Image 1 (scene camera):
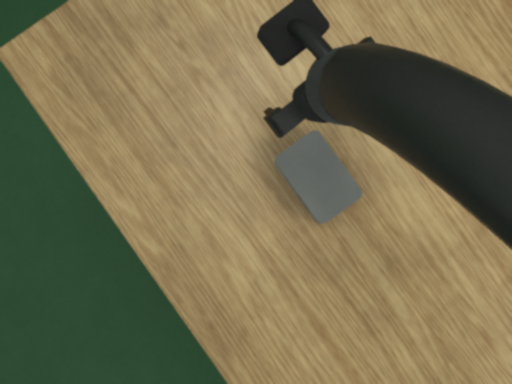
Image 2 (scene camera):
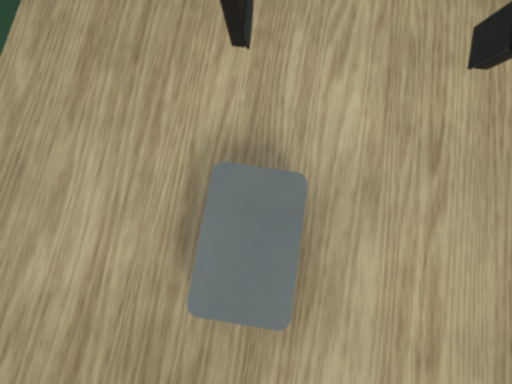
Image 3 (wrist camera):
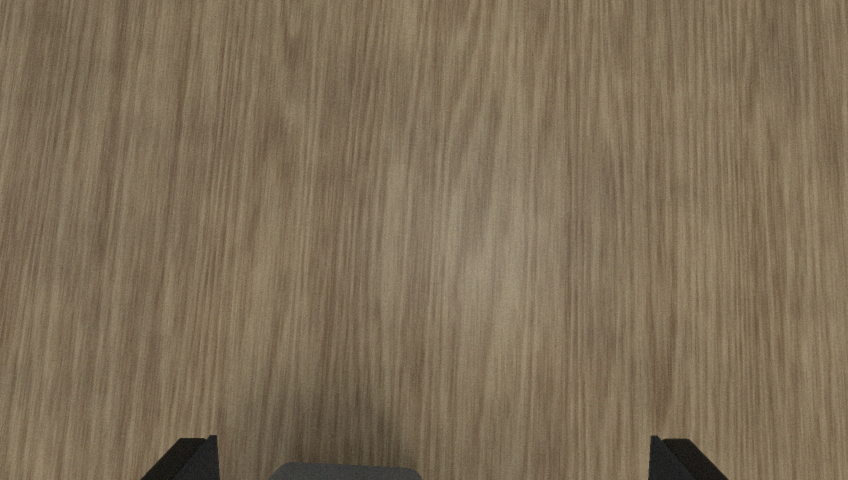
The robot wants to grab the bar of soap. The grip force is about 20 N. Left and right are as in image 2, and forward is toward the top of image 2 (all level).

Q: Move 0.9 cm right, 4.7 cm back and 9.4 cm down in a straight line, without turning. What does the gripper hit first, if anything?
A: The bar of soap
